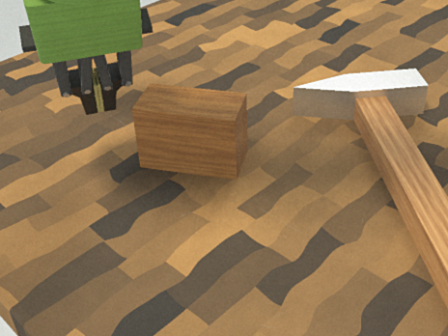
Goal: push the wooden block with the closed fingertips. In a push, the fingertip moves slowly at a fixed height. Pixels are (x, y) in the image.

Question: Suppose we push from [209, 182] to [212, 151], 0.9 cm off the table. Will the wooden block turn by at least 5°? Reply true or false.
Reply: true

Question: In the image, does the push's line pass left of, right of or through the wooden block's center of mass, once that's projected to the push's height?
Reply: Right of it

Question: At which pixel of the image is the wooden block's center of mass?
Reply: [192, 130]

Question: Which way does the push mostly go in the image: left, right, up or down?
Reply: up
